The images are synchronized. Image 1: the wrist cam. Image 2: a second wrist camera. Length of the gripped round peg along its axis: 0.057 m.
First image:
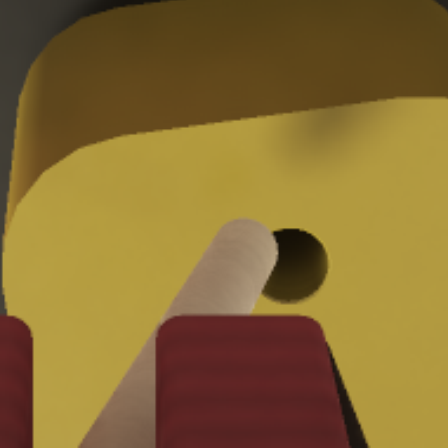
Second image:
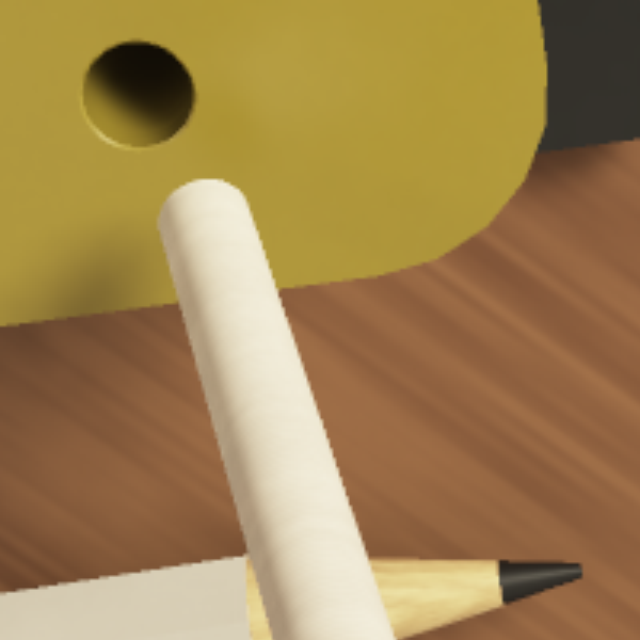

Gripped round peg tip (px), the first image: (245, 250)
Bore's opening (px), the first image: (289, 265)
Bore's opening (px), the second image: (137, 96)
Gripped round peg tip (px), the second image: (204, 219)
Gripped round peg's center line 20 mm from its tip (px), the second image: (269, 430)
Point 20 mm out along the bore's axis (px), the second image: (97, 234)
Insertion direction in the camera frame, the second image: [0.00, -0.29, 0.96]
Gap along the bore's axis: 7.2 mm
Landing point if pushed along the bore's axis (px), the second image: (213, 170)
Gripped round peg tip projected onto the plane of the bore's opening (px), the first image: (238, 213)

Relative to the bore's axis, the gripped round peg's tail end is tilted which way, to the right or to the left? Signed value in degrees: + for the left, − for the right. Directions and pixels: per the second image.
-14.7

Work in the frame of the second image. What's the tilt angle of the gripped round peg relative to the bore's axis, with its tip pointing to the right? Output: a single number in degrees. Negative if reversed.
-14.7

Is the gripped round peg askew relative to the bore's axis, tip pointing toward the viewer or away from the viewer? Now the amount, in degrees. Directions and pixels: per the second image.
5.1° toward

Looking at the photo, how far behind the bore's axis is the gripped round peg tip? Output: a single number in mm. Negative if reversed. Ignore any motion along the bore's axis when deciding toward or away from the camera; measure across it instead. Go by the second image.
3.3

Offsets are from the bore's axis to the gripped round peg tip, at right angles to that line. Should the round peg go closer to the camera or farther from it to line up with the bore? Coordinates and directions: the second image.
Closer

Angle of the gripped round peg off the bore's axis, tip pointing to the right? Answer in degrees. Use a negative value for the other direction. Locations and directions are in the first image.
10.9

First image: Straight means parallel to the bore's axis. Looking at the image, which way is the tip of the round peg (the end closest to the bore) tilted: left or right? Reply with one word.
right

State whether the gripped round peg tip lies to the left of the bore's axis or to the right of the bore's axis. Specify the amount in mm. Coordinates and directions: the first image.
3.2 mm left
